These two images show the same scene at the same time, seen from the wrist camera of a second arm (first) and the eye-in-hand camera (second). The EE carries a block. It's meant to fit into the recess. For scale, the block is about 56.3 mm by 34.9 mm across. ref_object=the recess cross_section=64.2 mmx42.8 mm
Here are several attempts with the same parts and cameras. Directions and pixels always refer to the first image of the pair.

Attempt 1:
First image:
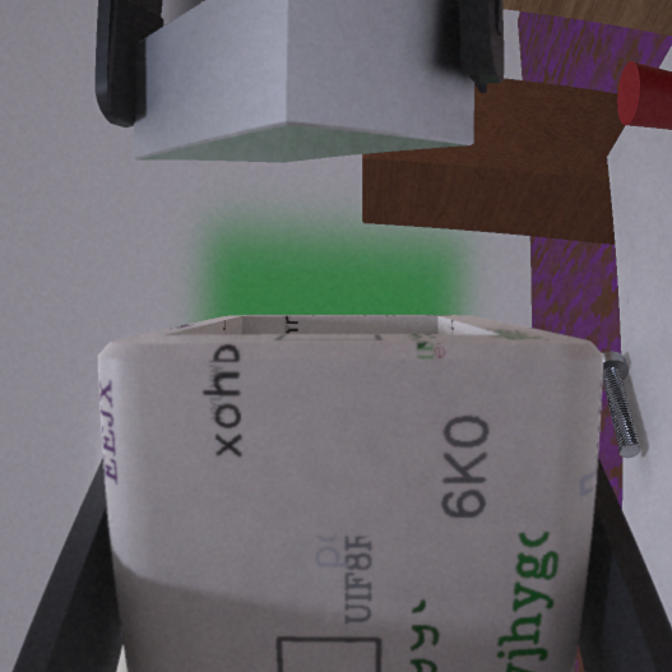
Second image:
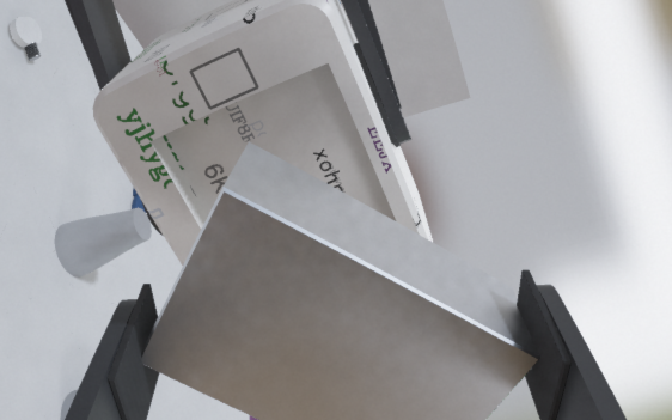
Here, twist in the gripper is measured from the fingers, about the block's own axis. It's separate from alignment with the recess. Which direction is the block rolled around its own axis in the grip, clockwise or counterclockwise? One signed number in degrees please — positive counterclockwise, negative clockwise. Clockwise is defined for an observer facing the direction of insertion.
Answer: -31.6

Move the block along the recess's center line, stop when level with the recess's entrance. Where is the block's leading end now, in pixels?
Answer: (283, 321)

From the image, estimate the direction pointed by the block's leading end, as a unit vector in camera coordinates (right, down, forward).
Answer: [-0.01, 0.97, 0.24]

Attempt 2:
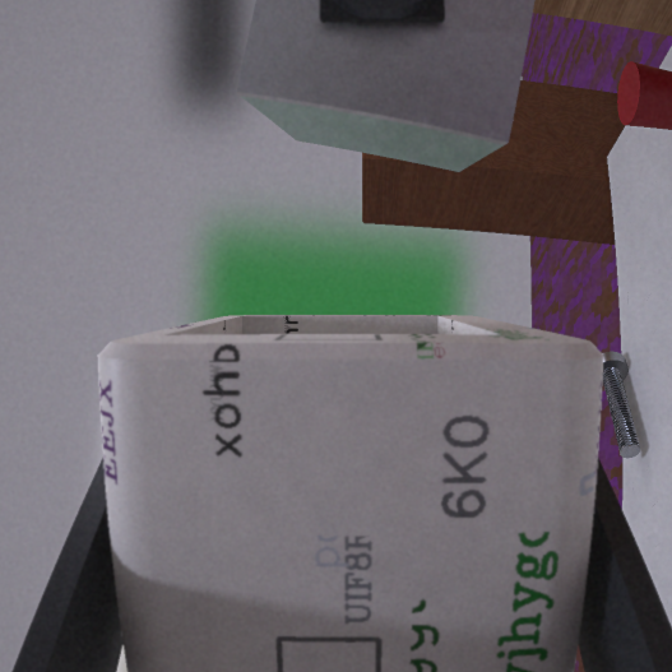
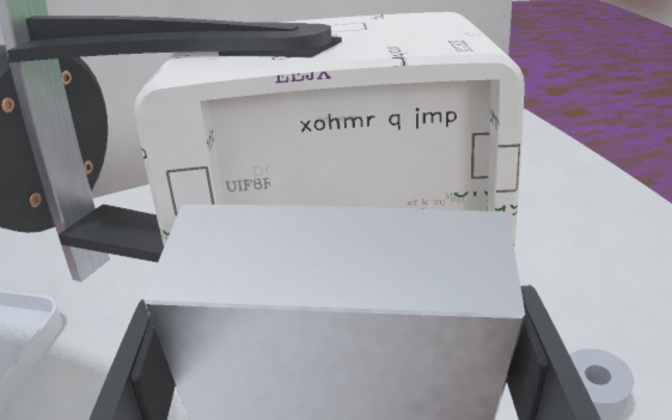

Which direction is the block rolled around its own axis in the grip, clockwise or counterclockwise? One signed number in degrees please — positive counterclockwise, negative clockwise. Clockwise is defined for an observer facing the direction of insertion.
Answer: 0.6

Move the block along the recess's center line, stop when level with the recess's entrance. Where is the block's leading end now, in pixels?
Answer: (375, 323)

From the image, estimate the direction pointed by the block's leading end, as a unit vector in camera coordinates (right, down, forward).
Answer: [-0.19, 0.95, 0.24]

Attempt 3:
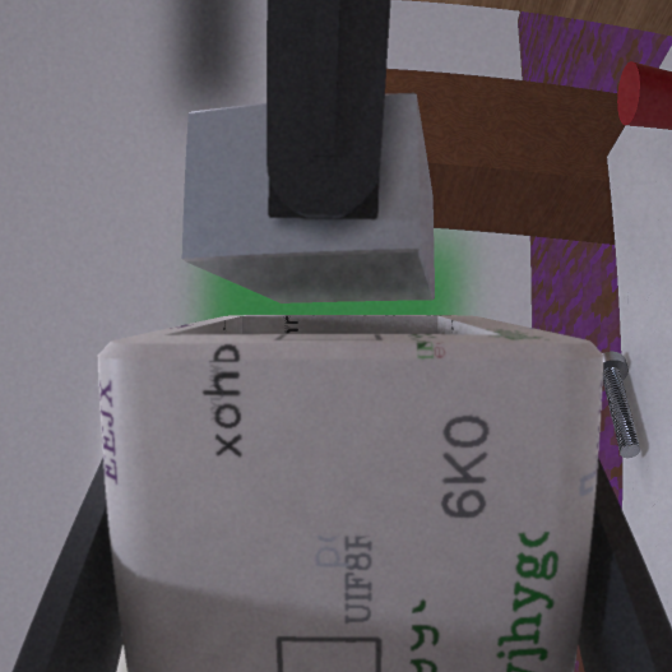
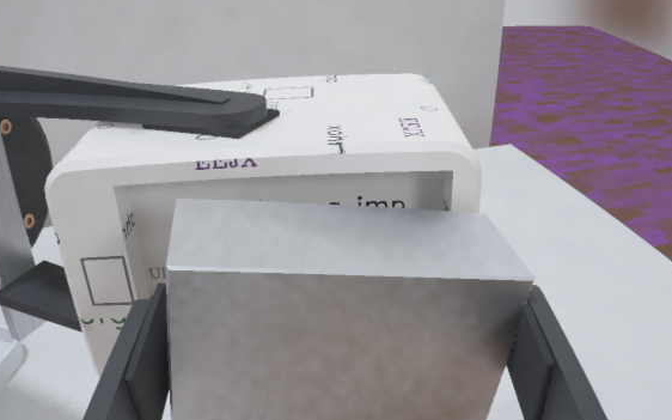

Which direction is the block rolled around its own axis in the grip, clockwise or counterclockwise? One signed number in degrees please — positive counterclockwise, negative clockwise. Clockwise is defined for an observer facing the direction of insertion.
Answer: -9.0

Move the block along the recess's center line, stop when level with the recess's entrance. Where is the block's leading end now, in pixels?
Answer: (332, 320)

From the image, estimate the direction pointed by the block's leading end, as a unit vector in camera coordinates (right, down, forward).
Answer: [0.00, 1.00, -0.01]

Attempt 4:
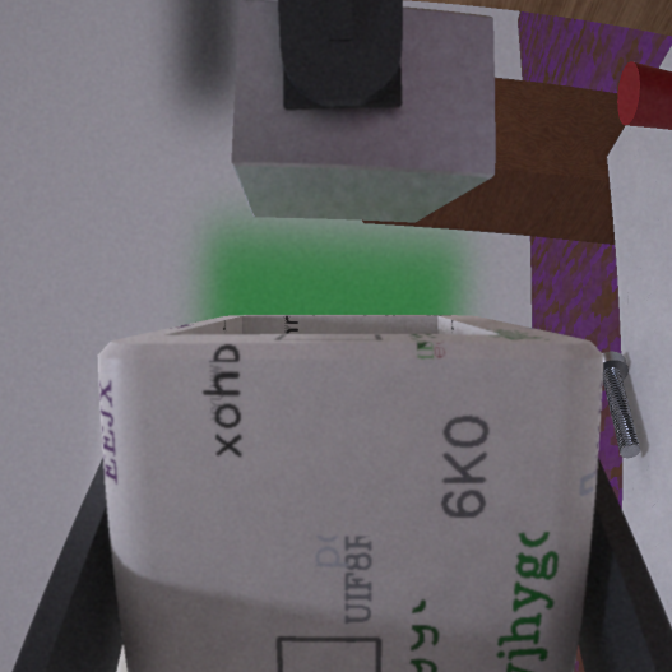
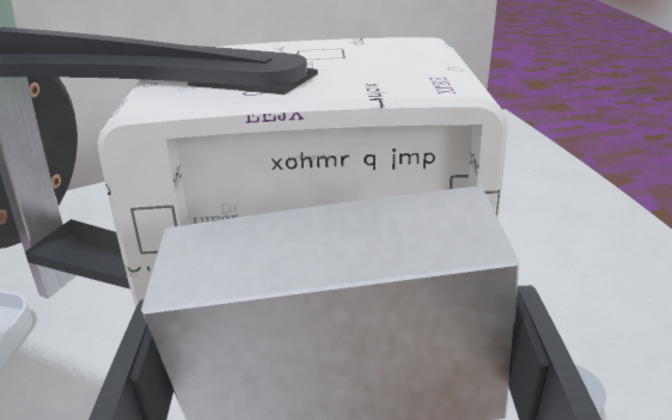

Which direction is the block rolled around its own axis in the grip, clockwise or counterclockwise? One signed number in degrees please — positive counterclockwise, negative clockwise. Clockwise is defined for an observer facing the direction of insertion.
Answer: 5.2

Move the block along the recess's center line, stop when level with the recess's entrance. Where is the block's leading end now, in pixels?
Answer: (346, 322)

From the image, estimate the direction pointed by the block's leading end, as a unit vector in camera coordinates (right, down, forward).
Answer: [-0.03, 0.99, 0.11]

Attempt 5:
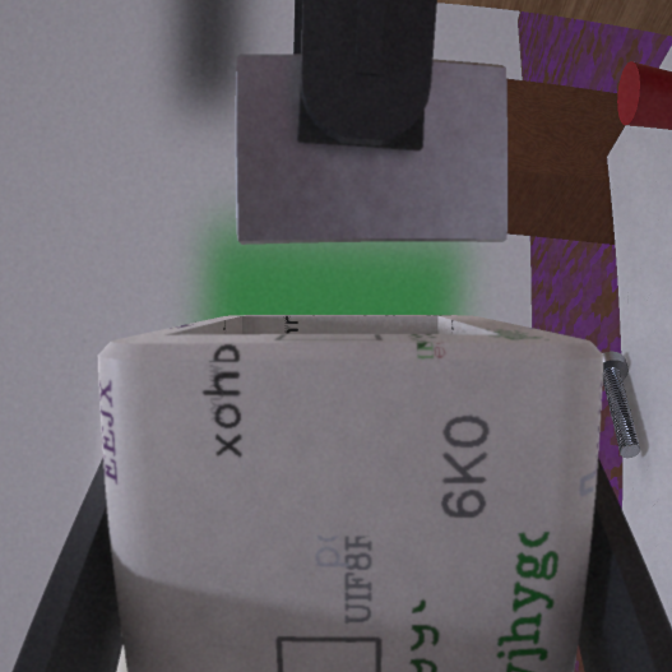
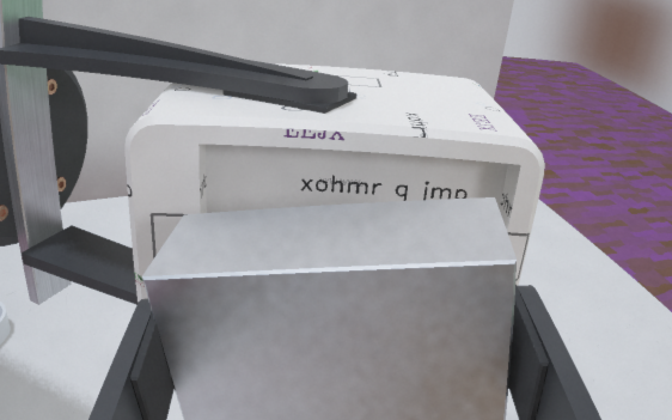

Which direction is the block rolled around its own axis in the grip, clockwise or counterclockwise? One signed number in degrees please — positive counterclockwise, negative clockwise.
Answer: 3.7

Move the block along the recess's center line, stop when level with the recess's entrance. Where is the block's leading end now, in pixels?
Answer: (342, 322)

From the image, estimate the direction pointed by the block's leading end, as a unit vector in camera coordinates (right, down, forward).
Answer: [0.01, 0.97, 0.23]
